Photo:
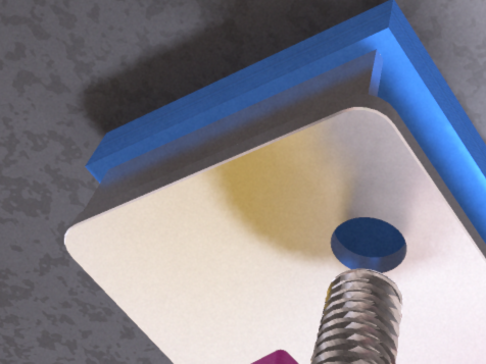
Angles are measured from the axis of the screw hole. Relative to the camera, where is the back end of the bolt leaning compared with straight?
Toward the camera

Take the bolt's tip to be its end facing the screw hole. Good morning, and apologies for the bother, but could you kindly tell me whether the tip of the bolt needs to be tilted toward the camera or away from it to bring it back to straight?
Toward

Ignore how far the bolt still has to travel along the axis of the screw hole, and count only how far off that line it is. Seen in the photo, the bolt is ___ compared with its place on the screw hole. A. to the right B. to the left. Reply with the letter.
A

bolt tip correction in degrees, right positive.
-2

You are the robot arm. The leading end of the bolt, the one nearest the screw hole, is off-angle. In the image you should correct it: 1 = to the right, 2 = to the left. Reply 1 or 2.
2

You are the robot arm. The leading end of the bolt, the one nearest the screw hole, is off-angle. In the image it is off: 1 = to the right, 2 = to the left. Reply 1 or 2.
1

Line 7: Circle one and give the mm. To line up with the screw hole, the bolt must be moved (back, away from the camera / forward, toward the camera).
Forward, toward the camera, 3.2 mm

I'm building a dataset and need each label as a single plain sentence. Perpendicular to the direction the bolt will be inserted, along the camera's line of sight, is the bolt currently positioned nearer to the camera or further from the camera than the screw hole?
It is positioned further from the camera.

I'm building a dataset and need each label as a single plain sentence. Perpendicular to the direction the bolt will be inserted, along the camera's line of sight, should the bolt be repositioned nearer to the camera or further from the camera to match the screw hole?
It should be repositioned nearer to the camera.
